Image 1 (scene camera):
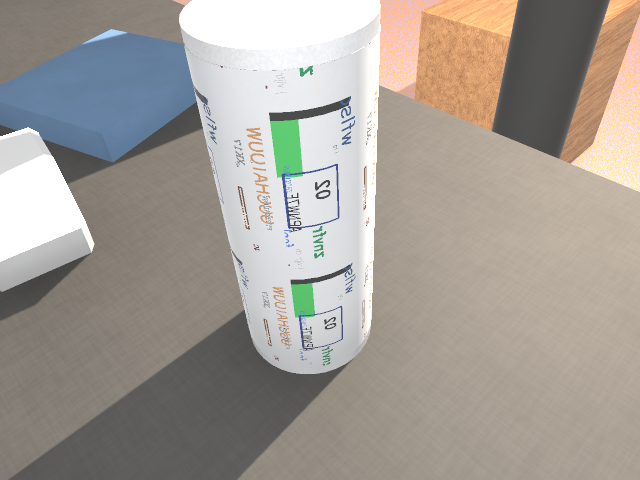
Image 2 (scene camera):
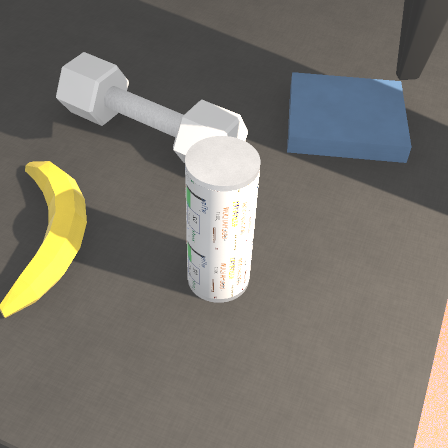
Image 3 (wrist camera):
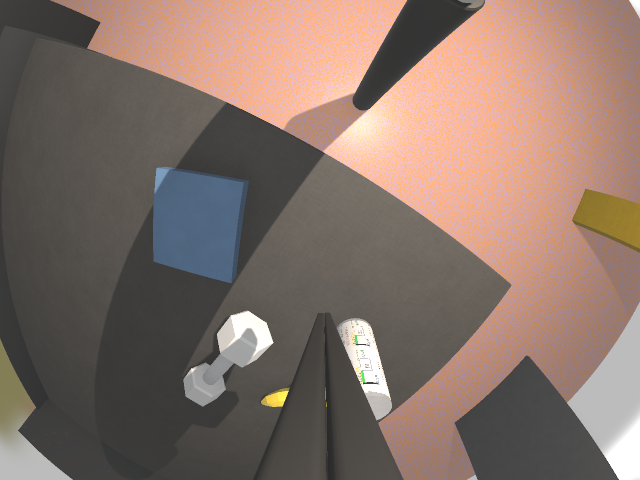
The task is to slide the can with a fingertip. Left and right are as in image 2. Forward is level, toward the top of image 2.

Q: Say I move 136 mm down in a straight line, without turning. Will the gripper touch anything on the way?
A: No.
